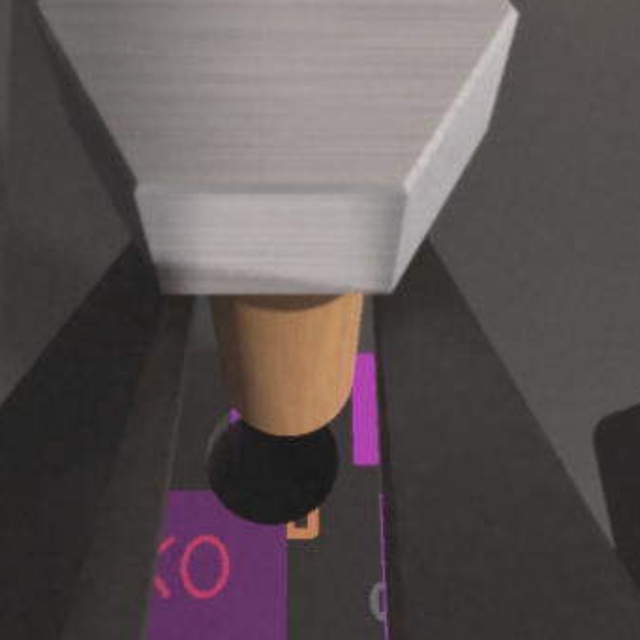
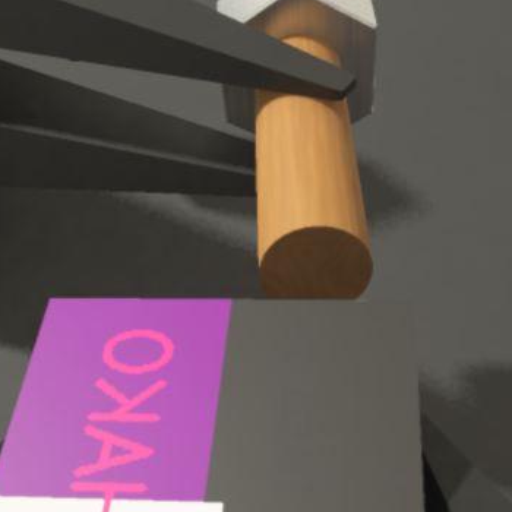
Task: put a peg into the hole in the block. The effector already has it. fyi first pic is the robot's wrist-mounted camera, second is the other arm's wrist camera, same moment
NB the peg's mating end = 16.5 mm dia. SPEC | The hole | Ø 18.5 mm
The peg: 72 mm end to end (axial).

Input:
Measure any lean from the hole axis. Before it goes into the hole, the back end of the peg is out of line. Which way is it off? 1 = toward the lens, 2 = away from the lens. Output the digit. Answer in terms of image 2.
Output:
2
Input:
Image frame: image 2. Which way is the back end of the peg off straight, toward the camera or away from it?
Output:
Away from the camera, by 4°.
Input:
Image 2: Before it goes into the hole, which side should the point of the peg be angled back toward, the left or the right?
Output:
It should be angled back toward the left.
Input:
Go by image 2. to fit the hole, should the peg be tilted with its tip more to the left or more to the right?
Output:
left
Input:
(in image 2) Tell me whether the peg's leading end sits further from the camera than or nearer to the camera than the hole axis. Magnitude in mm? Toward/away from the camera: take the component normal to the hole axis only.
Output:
Nearer, 2 mm
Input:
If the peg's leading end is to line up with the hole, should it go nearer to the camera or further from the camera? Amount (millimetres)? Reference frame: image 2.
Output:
Further, 2 mm
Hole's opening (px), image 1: [272, 458]
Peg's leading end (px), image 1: [288, 371]
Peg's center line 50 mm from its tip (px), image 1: [281, 169]
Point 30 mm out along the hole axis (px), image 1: [282, 361]
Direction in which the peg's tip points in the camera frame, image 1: [-0.04, 0.52, 0.85]
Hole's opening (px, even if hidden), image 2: [278, 377]
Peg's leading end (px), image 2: [315, 272]
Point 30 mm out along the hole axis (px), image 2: [291, 225]
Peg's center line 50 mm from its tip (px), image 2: [299, 93]
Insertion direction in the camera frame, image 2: [-0.07, 0.81, -0.59]
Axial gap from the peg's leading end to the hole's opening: 19 mm
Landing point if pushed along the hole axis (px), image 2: [310, 372]
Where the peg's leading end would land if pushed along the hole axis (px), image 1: [281, 429]
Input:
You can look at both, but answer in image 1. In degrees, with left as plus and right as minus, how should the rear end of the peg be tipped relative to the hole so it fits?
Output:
-3°
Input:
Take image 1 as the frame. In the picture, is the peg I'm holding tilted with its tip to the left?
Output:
No
